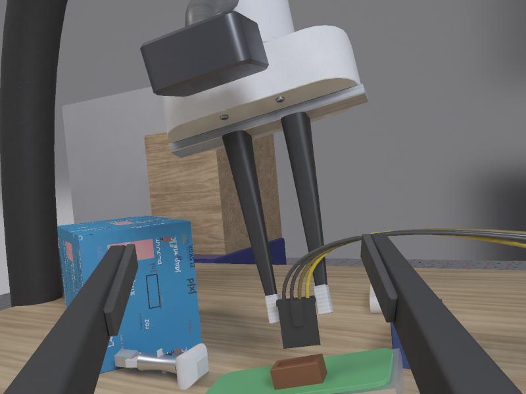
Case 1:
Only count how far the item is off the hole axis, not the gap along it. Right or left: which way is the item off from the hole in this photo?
It's off to the right.
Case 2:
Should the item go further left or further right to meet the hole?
left
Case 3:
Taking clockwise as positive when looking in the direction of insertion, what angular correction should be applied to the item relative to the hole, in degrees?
13°
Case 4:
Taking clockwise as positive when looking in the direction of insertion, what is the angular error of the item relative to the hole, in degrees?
-13°
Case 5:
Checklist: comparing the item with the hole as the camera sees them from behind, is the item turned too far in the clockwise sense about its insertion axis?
No
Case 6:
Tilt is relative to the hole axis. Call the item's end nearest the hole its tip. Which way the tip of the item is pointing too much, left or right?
It points too much to the left.
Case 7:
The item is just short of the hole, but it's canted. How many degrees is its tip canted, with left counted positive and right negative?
+7°
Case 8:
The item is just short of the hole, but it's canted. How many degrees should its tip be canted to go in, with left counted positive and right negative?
-7°
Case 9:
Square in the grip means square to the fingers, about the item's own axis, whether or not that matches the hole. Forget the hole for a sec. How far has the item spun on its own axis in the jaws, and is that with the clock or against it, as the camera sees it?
13 degrees against the clock
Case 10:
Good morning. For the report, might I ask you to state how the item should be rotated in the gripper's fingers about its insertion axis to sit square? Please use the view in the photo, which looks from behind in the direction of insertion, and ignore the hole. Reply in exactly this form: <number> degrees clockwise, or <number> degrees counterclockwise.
13 degrees clockwise
